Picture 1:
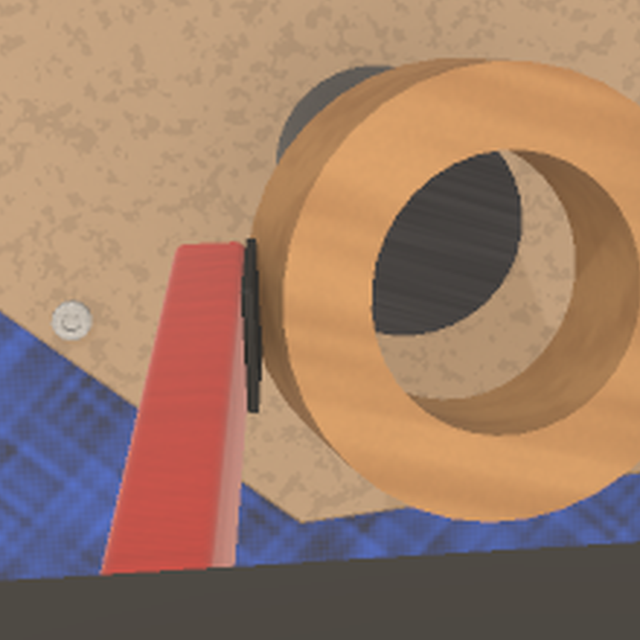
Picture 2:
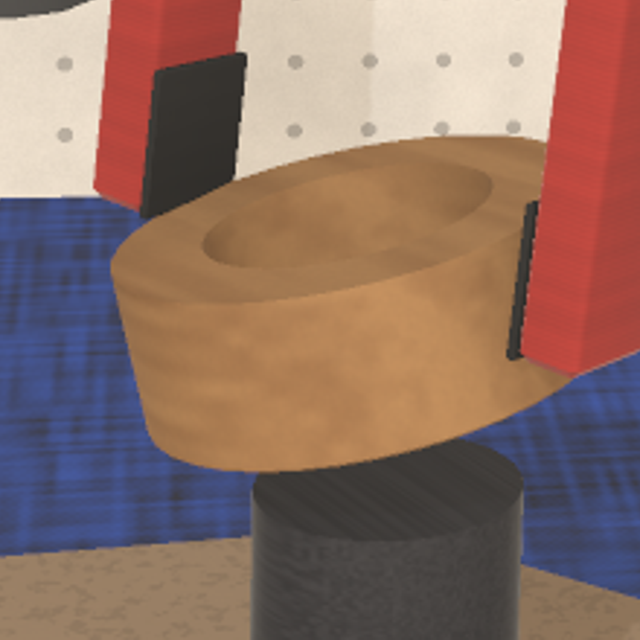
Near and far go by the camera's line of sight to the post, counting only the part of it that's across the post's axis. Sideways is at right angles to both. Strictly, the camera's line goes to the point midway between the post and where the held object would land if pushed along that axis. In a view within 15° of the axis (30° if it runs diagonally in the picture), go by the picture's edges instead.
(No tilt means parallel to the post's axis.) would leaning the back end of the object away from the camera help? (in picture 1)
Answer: yes
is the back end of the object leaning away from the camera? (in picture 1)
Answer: no
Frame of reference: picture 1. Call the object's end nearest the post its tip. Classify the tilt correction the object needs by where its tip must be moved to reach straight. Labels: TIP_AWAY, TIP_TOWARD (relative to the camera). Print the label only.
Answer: TIP_TOWARD
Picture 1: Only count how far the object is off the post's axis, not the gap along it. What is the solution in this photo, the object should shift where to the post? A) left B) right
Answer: A
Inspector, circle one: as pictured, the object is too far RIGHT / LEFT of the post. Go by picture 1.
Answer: Right
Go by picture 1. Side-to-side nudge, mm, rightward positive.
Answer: -1.9 mm
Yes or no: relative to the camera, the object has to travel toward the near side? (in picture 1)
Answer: Yes
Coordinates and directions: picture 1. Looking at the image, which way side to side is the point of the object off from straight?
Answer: Left
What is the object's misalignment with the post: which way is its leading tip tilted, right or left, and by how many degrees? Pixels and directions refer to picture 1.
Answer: Left, 12 degrees
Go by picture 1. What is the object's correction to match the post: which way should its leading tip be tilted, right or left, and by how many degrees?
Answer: Right, 12 degrees
